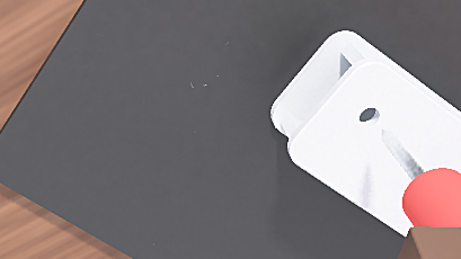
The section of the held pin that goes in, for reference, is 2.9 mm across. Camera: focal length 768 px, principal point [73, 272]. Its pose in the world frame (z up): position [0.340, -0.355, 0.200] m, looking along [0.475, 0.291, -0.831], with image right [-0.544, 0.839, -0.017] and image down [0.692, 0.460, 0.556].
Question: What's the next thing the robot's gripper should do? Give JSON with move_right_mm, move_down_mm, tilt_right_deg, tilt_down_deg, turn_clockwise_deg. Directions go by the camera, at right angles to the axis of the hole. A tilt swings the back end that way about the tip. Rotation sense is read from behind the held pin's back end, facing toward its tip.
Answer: {"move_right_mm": -0.5, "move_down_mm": 0.1, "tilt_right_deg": 0, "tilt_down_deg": 0, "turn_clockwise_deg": 0}
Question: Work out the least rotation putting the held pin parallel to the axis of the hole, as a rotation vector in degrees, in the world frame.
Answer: [0, 0, 0]
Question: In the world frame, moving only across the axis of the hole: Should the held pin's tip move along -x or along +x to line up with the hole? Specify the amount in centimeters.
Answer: 0.04 cm +x
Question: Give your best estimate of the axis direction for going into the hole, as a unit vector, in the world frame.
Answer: [0.00, 0.00, -1.00]
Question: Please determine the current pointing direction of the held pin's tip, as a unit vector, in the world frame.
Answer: [0.00, 0.00, -1.00]
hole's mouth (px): [369, 117]
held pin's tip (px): [382, 129]
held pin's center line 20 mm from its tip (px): [414, 170]
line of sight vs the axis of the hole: 29 deg
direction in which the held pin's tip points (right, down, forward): [0.02, -0.56, 0.83]
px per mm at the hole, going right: 4.5
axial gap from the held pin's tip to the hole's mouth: 0.73 cm
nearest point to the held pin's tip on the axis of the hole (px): [379, 130]
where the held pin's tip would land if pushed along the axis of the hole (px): [371, 116]
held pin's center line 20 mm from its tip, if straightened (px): [414, 170]
